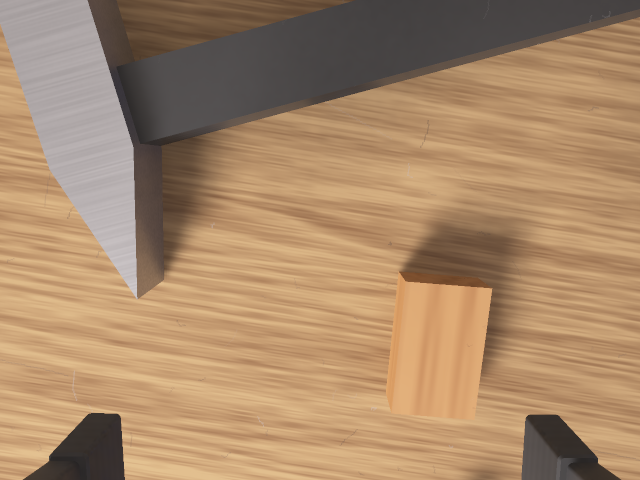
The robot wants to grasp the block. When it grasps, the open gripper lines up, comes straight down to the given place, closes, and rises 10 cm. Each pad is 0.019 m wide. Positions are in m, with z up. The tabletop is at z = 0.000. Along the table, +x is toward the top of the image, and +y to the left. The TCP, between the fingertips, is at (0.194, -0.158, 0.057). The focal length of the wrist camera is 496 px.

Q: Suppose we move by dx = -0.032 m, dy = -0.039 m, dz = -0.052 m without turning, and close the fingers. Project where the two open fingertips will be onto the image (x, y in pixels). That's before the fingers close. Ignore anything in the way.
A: (298, 454) and (570, 454)

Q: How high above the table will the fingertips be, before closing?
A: 0.005 m

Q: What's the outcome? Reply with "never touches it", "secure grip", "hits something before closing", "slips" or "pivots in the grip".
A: never touches it

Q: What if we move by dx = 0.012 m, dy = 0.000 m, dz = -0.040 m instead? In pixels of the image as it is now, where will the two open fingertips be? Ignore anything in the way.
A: (171, 346) and (474, 346)

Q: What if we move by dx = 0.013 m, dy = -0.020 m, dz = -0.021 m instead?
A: (224, 368) and (567, 369)
